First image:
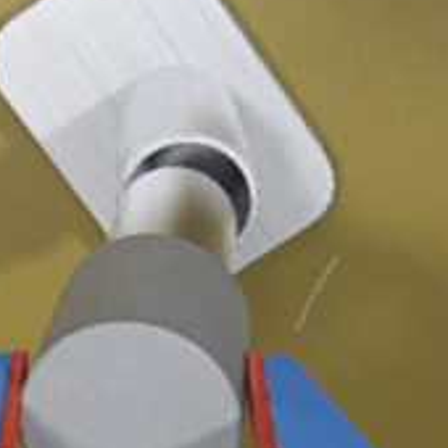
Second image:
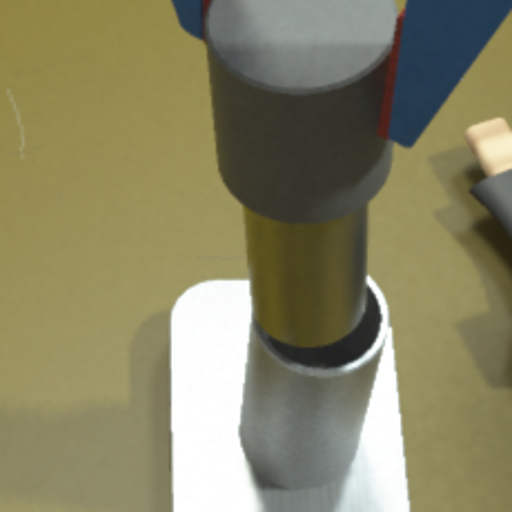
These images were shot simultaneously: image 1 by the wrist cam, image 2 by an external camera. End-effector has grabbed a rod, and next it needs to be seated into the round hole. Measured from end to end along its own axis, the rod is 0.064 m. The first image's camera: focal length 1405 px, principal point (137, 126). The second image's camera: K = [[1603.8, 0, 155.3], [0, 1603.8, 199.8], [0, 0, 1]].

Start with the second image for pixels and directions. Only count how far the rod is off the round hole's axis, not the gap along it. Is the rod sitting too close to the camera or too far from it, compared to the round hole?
Too close

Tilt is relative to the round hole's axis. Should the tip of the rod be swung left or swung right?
It should be swung left.

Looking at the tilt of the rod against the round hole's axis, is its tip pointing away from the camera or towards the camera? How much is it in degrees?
3° towards

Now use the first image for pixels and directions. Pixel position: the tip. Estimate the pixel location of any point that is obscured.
(176, 220)

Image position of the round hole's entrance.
(187, 202)

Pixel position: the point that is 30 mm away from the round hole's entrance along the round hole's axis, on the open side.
(197, 279)

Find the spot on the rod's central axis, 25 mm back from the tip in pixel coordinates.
(161, 285)

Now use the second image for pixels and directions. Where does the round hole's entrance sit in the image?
(320, 314)

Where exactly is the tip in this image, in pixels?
(308, 304)

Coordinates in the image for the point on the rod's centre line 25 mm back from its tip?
(305, 208)

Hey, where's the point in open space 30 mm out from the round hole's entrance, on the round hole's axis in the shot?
(339, 210)

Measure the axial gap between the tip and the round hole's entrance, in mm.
3.6

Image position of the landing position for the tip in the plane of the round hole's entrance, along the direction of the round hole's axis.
(306, 315)

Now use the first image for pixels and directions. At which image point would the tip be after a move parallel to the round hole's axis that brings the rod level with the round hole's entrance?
(176, 212)

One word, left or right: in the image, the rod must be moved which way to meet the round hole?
right

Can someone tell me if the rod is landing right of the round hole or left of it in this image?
It's landing left of it.

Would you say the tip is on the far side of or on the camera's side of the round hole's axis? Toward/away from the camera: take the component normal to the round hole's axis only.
Far side
